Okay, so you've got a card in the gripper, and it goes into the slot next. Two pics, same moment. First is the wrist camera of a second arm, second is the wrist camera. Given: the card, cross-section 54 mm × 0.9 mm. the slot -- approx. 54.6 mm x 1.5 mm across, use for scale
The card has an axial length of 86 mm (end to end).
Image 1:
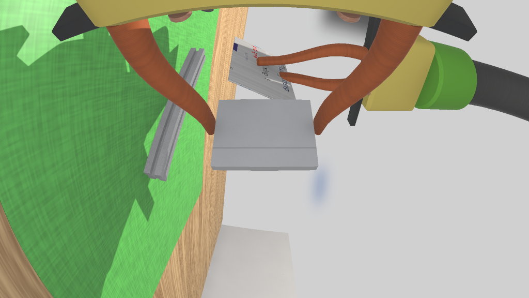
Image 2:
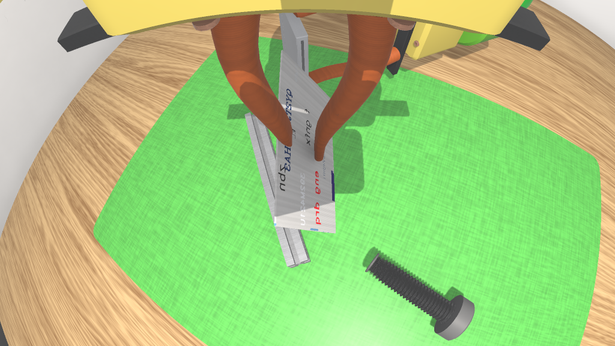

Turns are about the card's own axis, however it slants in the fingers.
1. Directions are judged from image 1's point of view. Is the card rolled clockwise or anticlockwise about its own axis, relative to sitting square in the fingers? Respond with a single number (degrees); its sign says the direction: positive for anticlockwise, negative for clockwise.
-31
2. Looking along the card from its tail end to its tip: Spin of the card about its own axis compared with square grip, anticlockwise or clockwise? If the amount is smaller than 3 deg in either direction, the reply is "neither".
anticlockwise
